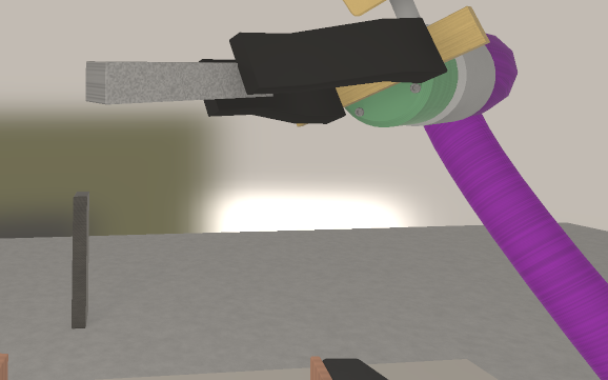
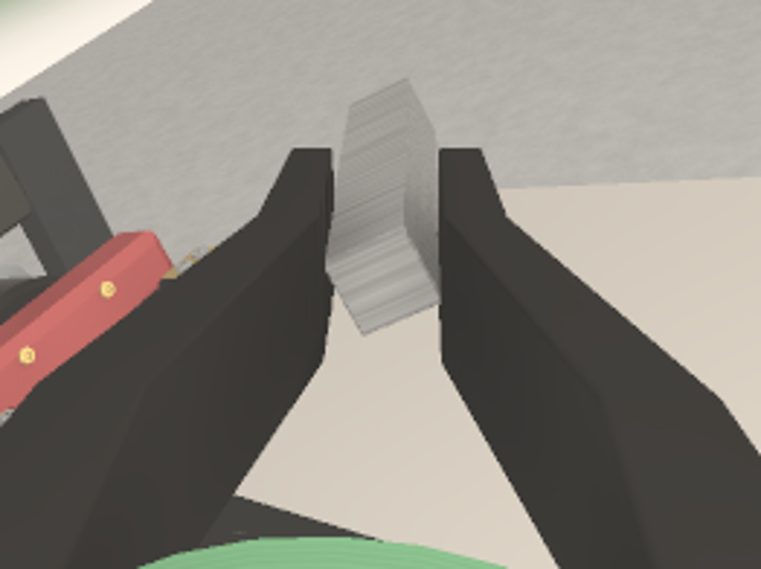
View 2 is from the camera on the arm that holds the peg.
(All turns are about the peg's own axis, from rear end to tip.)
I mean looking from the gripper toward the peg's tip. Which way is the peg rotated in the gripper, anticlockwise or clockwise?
anticlockwise
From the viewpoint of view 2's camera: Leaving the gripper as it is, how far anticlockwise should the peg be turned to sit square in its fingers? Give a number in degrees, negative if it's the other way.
-26
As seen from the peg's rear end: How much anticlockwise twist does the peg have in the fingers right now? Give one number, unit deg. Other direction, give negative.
26
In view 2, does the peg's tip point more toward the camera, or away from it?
away
